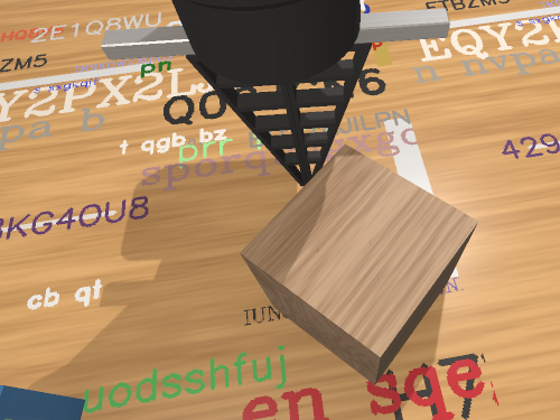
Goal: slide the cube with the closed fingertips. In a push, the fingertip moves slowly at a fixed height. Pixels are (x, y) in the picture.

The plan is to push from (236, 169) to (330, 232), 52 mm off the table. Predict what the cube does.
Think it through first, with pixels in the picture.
In the picture, it goes mostly right.
The center of mass is at (360, 271). Projected to the push's height, it's at (360, 251).
The push's line passes through the center of mass.
Pushing right, through the center of mass, slides it with almost no turn.
Answer: It slides along with almost no turn.
